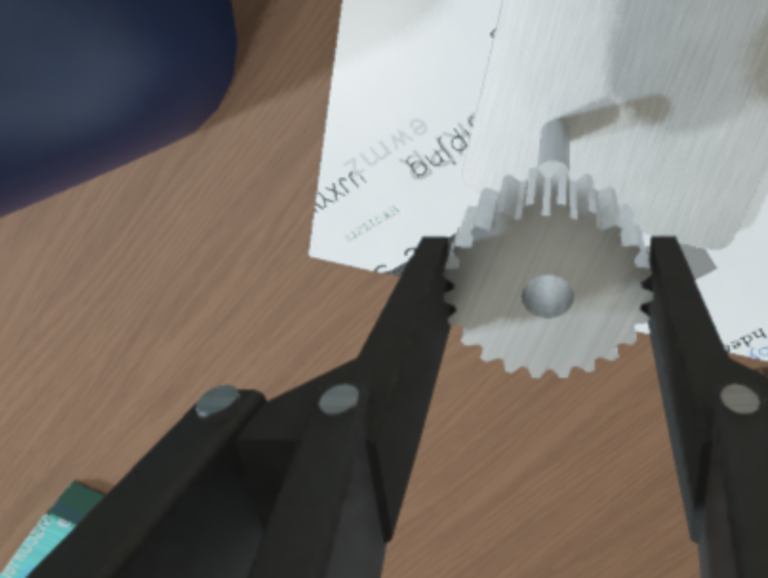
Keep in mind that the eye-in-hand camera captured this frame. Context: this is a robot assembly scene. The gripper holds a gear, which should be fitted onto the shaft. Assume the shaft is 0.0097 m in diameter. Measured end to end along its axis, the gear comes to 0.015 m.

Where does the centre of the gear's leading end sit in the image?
(549, 252)
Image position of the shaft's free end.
(552, 176)
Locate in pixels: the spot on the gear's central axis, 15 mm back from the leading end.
(547, 296)
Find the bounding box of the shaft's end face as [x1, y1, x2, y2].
[535, 160, 569, 191]
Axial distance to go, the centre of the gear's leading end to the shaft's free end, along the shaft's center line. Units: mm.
43.0 mm
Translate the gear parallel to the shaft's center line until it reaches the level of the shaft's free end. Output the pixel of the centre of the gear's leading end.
(553, 166)
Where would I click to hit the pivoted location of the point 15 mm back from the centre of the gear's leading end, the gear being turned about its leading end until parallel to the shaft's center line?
(547, 296)
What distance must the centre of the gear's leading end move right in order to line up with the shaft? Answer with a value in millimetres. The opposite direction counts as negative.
0.0
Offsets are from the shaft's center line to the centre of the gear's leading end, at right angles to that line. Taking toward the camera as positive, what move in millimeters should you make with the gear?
-3.0 mm
